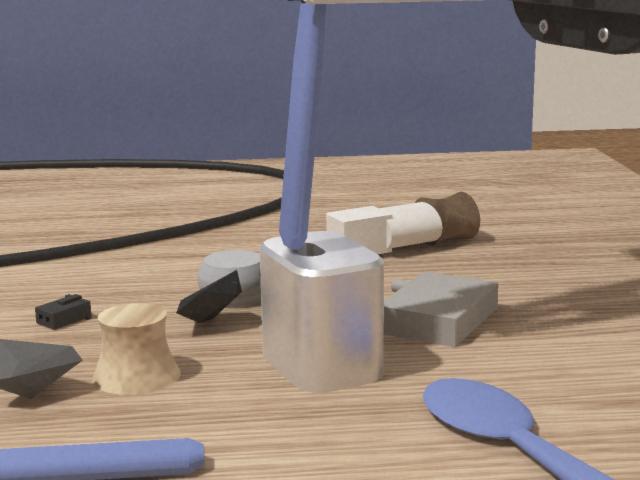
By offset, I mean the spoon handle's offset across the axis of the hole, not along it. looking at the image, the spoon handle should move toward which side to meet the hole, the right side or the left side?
the right side
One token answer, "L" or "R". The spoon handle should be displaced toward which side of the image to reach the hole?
R
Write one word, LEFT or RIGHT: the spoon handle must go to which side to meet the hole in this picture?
RIGHT
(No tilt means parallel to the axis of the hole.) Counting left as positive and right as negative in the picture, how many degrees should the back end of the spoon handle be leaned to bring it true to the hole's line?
6°
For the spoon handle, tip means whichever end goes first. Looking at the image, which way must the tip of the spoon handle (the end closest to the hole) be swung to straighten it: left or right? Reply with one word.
right
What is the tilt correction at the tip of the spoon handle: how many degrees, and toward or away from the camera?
3° away from the camera
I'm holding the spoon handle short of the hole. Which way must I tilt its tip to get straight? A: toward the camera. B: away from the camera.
B
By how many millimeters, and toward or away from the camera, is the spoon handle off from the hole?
2.1 mm toward the camera.
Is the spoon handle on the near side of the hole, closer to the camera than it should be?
Yes
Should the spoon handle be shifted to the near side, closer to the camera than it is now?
No
